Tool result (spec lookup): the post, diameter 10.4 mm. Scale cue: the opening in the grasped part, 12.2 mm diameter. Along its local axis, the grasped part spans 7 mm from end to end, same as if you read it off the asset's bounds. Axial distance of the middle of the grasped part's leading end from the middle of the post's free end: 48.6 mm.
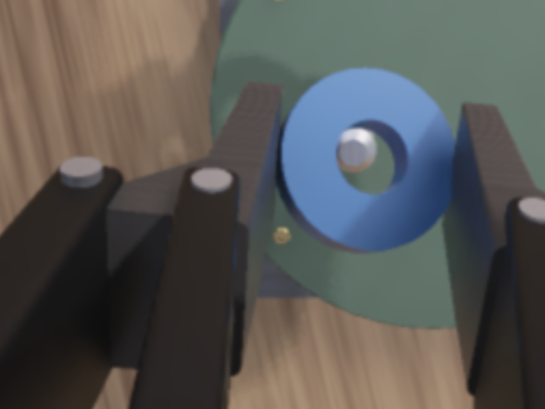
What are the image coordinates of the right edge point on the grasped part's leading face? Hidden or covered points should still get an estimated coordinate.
[441, 168]
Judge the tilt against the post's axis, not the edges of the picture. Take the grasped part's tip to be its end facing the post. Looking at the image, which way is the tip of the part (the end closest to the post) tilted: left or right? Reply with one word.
left
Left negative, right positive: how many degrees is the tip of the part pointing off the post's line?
-17°
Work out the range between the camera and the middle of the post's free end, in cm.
18.8 cm
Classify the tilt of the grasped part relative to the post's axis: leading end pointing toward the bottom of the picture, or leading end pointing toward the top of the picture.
down
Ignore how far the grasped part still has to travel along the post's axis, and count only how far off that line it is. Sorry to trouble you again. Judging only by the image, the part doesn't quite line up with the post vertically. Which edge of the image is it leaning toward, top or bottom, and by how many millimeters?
Top, 10.5 mm
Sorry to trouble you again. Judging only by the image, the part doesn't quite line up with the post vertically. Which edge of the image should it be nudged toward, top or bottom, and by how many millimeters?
Bottom, 10.5 mm
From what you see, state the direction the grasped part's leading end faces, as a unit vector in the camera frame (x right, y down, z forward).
[-0.31, 0.27, 0.91]
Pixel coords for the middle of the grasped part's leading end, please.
[360, 164]
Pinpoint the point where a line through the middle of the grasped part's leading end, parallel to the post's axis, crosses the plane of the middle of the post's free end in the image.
[357, 107]
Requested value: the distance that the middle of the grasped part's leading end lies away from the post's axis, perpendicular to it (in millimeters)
10.5 mm
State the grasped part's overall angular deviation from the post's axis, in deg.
31°
